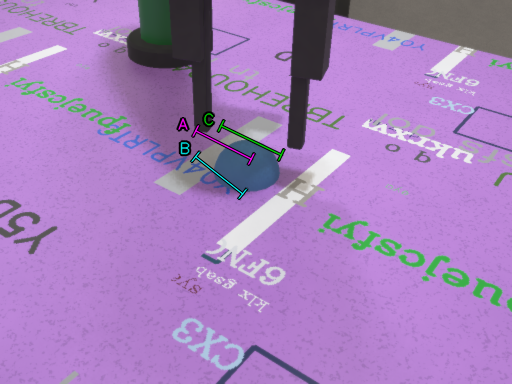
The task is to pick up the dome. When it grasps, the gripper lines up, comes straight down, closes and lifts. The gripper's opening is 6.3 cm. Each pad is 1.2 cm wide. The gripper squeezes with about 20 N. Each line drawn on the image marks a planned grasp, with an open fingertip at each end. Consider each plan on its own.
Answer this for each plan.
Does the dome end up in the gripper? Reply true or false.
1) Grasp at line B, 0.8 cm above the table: false
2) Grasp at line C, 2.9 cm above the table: false
